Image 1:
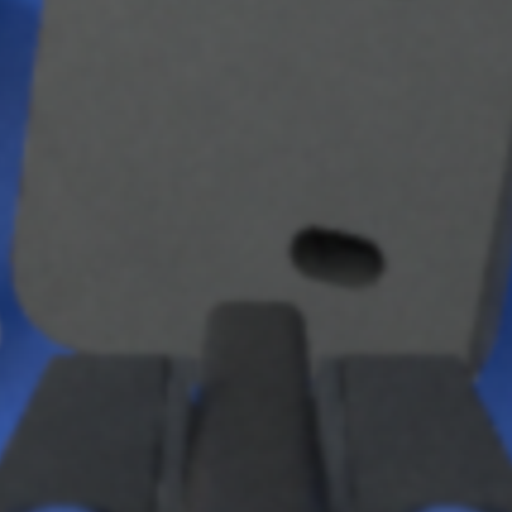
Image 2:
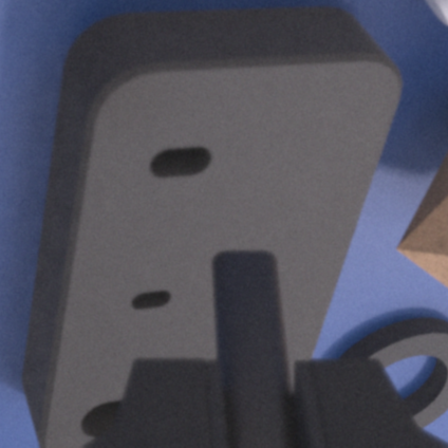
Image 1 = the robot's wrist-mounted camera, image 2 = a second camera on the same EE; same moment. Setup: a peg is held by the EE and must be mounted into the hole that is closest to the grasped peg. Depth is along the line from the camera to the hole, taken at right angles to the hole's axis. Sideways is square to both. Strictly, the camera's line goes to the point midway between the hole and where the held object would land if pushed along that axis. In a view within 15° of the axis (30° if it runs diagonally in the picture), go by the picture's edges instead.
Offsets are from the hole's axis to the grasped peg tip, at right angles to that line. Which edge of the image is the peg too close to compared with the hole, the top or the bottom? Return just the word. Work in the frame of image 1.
bottom
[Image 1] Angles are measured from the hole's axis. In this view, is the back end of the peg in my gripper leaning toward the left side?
No
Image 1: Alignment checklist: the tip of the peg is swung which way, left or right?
left
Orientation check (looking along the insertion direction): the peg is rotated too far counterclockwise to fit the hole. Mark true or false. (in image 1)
True
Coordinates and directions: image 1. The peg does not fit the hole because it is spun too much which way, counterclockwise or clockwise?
counterclockwise
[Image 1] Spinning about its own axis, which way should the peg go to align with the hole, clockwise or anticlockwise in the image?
It should go clockwise.
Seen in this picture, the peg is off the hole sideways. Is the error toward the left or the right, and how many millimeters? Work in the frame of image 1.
Toward the left, 1.2 mm
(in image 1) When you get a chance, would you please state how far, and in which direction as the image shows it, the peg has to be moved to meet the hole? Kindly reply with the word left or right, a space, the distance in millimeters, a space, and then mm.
right 1.2 mm
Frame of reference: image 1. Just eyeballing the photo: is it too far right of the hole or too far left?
It's too far left.
